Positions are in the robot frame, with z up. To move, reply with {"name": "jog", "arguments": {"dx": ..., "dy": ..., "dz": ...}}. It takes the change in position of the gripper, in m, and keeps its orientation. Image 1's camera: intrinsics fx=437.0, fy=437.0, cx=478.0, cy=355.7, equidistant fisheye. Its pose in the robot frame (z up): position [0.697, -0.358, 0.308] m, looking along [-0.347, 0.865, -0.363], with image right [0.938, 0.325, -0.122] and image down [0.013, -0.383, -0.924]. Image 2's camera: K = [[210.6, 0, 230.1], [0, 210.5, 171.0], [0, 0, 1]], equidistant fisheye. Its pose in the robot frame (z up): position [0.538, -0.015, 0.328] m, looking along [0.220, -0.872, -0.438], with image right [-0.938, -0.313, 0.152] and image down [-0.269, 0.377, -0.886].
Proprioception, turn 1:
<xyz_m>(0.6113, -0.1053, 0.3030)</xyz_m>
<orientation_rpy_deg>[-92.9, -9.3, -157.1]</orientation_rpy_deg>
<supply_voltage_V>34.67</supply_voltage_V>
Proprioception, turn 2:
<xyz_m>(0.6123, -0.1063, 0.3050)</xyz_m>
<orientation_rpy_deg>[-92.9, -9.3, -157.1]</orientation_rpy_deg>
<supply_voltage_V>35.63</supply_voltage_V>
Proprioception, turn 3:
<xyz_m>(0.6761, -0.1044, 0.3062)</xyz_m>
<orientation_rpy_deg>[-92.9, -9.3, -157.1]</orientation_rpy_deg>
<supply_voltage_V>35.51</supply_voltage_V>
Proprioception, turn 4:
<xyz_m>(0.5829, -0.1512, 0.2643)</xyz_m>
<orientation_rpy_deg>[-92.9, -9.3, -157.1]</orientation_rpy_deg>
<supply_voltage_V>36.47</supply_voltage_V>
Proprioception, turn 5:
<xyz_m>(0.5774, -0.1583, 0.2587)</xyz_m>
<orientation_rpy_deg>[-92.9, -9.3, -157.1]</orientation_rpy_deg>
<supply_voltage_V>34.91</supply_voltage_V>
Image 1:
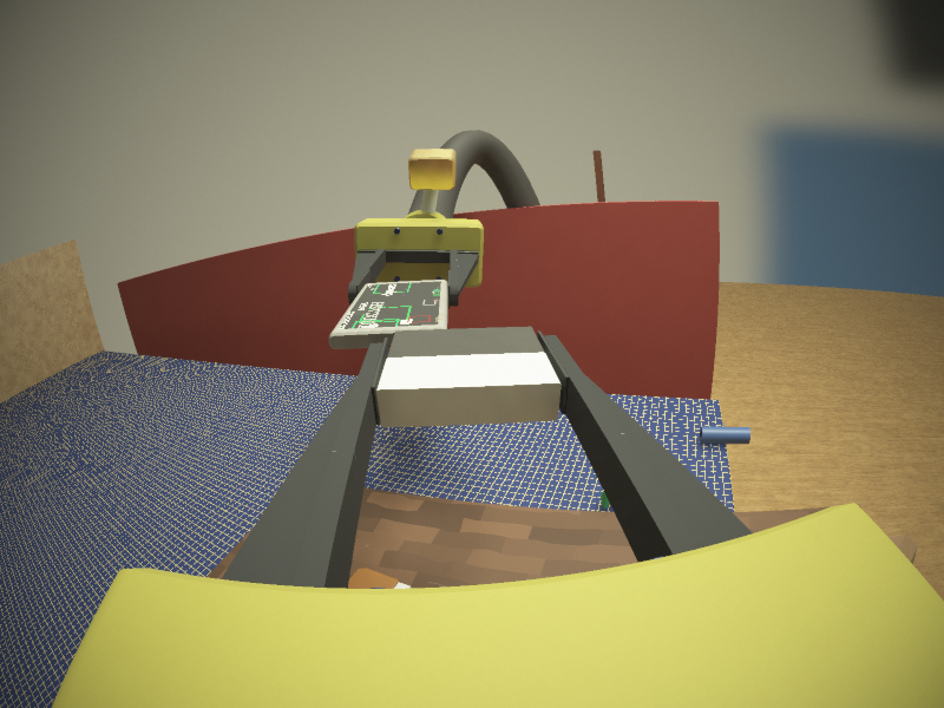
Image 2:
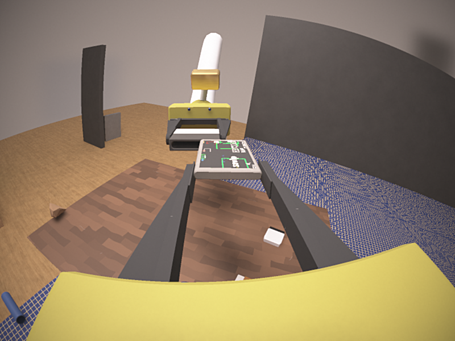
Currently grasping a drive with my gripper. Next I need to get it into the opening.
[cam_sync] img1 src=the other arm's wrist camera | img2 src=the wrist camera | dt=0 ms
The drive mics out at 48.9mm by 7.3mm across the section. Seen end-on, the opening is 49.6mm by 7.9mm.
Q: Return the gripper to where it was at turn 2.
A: {"name": "jog", "arguments": {"dx": 0.0349, "dy": 0.0520, "dz": 0.0463}}

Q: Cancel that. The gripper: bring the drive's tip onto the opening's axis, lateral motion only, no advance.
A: {"name": "jog", "arguments": {"dx": 0.0282, "dy": 0.0119, "dz": -0.0062}}

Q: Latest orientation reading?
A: [-92.9, -9.3, -157.1]
